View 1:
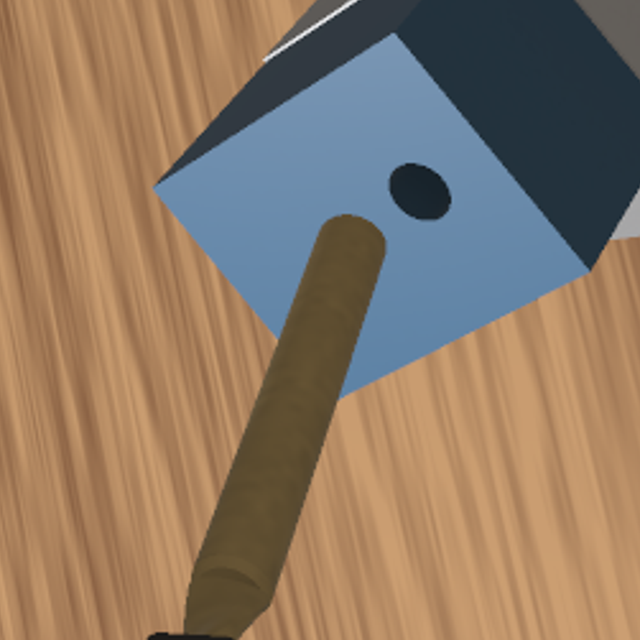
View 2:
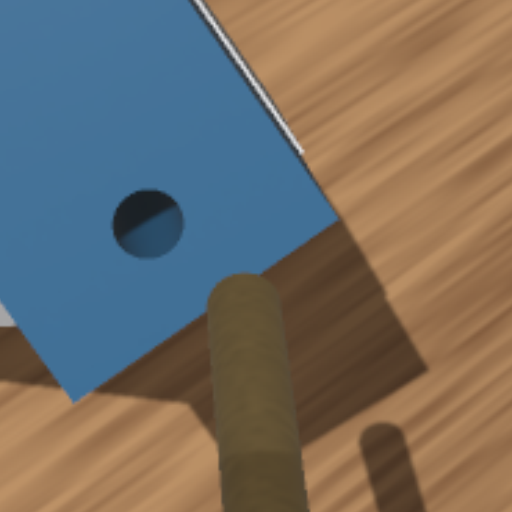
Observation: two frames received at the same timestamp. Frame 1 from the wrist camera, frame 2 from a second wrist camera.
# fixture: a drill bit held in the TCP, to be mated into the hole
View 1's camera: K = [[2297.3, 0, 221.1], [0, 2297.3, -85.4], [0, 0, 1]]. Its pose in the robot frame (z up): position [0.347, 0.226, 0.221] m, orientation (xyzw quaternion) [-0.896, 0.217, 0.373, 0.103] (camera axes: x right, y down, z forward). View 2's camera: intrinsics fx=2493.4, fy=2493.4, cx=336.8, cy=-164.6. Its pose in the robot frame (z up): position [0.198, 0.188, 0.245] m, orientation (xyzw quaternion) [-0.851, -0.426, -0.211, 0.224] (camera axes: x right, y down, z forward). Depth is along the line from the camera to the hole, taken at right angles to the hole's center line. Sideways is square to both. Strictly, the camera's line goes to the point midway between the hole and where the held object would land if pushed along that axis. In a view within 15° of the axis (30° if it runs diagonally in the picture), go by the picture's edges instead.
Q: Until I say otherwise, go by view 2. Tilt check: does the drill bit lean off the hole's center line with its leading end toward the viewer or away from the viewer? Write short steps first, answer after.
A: If it were straight, the drill bit would be seen about 18° from end-on
It's seen about 28° from end-on
Its tail end leans 28 - 18 = 10° away from the viewer, so its leading end points toward the viewer
Answer: Toward

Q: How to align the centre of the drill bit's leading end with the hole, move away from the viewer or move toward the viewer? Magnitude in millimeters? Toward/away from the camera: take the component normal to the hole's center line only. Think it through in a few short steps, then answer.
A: View 2: leading end at (243, 302), hole at (148, 224)
View 1: leading end at (353, 238), hole at (419, 192)
Let g be the gap along the axis, d the offset away from view 2's camera, and s the offset to the right in view 2
s ≈ 4.3 mm
In view 2 it looks 6.5 mm out along the axis: 0.26 g + 0.96 d - 0.04 s = 6.5
In view 1 it looks 5.2 mm out along the axis: 0.65 g - 0.63 d - 0.43 s = 5.2
Solving: g = 13.9 mm, d = 3.2 mm
Answer: Toward, 3.2 mm

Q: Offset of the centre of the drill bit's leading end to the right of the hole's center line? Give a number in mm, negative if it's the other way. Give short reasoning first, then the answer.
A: Leading end at (243, 302), hole at (148, 224)
Gap along the axis ≈ 13.8 mm
Pushed straight in, it lands at (221, 245)
Its miss has a component of 61.9 px to the right
Scale that way ≈ 14.51 px/mm
Offset = 61.9 / 14.51 = 4.3 mm
Answer: 4.3

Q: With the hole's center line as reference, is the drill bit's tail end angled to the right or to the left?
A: Left
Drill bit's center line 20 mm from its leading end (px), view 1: (283, 439)
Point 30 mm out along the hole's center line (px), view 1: (236, 443)
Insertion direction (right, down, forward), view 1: [0.45, -0.43, 0.78]
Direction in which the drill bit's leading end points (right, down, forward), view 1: [0.26, -0.49, 0.83]
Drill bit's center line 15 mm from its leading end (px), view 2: (256, 424)
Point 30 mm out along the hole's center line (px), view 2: (187, 358)
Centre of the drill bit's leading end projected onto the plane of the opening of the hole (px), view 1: (431, 135)
